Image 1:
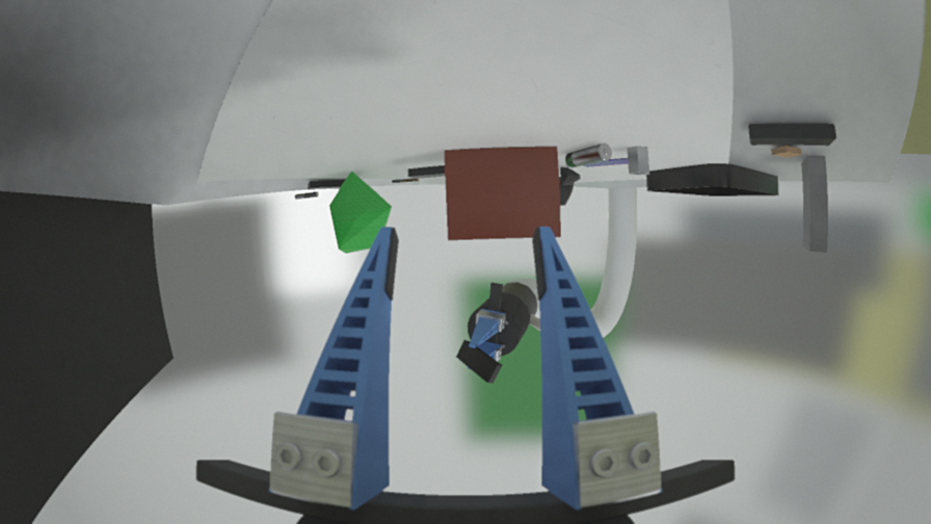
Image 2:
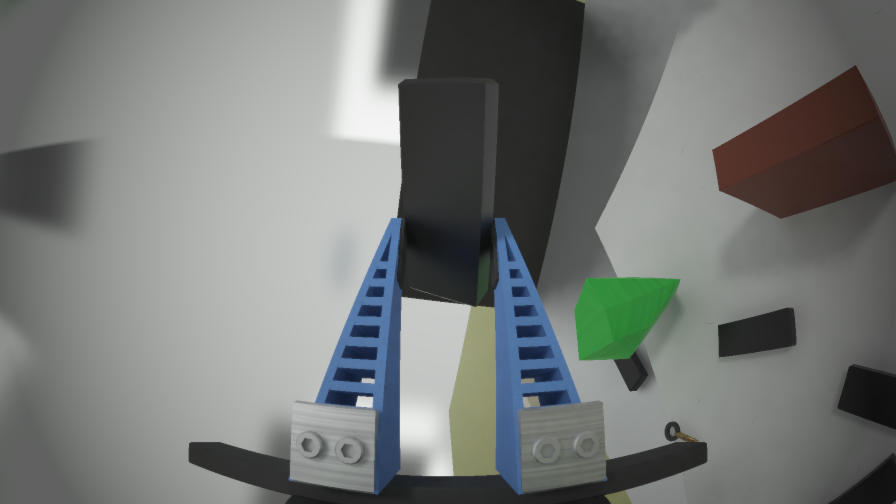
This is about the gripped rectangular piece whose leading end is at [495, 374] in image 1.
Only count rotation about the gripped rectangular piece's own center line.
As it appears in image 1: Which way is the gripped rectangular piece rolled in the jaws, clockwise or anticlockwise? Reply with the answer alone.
Clockwise
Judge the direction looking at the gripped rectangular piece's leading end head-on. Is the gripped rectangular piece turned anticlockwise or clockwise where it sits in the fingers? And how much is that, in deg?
26° clockwise
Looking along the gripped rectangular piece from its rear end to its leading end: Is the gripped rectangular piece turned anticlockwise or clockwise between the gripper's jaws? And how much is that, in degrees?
26° anticlockwise
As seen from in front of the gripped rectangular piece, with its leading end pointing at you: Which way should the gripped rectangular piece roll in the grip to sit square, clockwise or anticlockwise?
Anticlockwise
